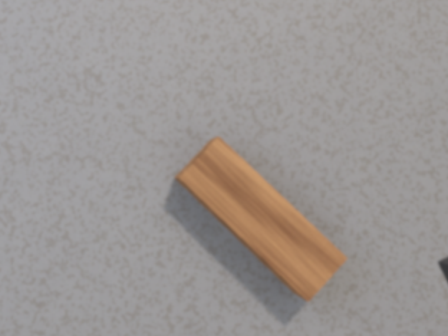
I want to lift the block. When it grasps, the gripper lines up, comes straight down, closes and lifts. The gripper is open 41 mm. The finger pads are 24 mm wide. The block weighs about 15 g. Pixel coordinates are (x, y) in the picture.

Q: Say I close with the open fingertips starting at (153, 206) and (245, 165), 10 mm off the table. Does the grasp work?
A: No
